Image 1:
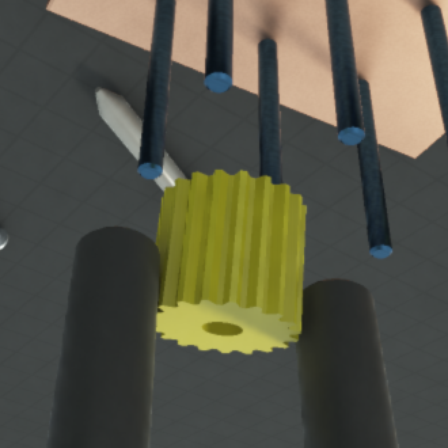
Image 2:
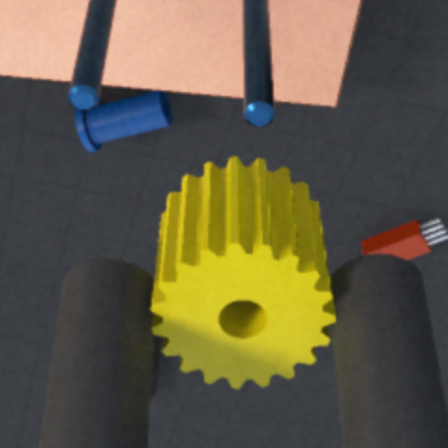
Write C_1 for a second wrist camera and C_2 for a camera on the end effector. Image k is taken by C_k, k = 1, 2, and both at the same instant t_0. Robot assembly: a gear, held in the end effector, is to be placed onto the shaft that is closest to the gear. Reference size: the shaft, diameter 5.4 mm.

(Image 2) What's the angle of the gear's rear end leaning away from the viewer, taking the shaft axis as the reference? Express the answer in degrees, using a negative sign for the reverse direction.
-10

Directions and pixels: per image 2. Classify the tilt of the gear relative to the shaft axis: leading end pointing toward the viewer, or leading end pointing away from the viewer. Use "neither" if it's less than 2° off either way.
away

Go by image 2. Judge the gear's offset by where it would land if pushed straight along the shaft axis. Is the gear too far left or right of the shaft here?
left

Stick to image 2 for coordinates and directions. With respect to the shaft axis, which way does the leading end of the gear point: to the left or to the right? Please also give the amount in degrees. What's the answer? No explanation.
0°
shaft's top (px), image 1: [218, 85]
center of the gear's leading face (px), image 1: [233, 205]
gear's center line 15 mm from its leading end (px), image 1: [226, 288]
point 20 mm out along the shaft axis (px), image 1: [216, 167]
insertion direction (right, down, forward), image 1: [0.03, -0.77, 0.64]
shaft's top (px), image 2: [259, 116]
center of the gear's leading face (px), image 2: [241, 226]
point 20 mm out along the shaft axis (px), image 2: [262, 195]
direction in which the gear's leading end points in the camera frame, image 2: [0.01, -0.49, 0.87]
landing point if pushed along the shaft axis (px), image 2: [240, 116]
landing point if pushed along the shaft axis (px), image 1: [234, 91]

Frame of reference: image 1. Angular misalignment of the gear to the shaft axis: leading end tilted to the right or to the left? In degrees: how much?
4° right
